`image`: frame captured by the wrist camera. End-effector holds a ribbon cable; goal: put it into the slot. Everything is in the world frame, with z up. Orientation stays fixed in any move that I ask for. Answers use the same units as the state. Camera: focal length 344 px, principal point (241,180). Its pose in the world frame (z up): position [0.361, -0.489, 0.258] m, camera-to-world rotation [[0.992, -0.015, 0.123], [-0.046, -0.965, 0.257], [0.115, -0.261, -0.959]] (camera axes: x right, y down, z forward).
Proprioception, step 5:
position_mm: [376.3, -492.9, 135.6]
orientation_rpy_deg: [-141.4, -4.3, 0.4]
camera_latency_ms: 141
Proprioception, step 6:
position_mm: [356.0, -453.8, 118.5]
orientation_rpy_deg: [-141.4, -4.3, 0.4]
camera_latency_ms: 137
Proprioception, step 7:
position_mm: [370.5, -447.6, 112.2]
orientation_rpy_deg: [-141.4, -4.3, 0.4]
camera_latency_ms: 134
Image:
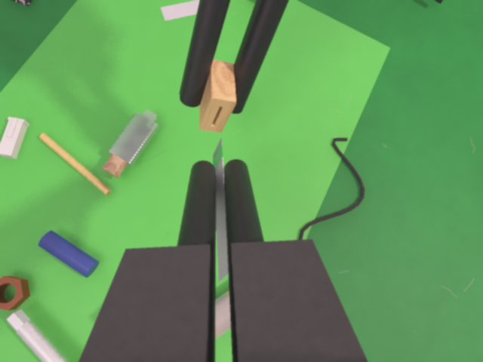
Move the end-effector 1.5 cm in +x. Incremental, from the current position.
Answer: [15.0, 0.0, 0.0]

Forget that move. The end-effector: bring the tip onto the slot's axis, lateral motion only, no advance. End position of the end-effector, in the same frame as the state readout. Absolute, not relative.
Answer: [370.9, -447.3, 113.9]

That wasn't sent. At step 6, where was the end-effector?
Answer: [356.0, -453.8, 118.5]
